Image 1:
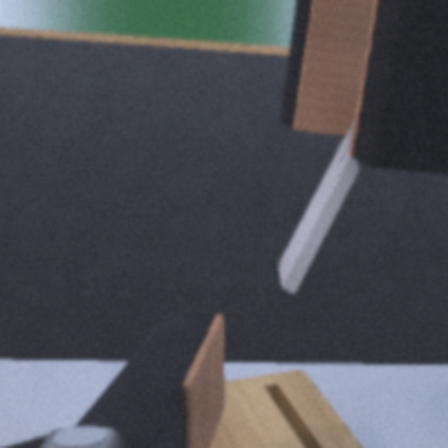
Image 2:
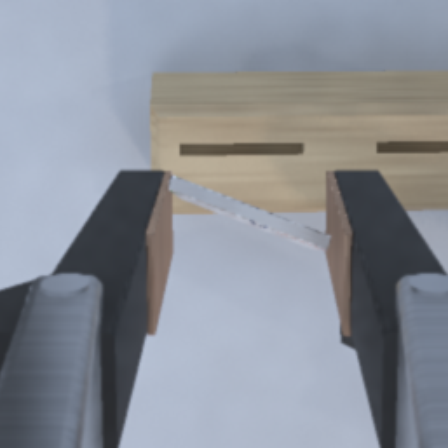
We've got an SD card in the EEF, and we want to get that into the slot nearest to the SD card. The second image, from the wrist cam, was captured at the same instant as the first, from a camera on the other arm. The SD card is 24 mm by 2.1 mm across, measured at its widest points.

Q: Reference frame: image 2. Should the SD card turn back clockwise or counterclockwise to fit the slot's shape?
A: counterclockwise

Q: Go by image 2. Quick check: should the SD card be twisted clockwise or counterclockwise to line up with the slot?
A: counterclockwise

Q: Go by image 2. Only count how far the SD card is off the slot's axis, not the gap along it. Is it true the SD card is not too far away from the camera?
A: No

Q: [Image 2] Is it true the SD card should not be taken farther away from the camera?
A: Yes

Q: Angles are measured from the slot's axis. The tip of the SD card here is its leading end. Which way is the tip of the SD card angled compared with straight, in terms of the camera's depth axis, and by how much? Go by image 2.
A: Away from the camera, 30°

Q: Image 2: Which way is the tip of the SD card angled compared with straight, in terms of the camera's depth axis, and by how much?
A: Away from the camera, 30°

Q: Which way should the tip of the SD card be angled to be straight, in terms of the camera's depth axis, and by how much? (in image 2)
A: Toward the camera, 30°

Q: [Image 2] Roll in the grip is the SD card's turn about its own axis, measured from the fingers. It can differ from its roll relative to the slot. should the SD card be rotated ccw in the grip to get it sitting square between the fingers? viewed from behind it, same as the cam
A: yes

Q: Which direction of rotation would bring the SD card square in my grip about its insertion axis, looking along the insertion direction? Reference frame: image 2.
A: Counterclockwise
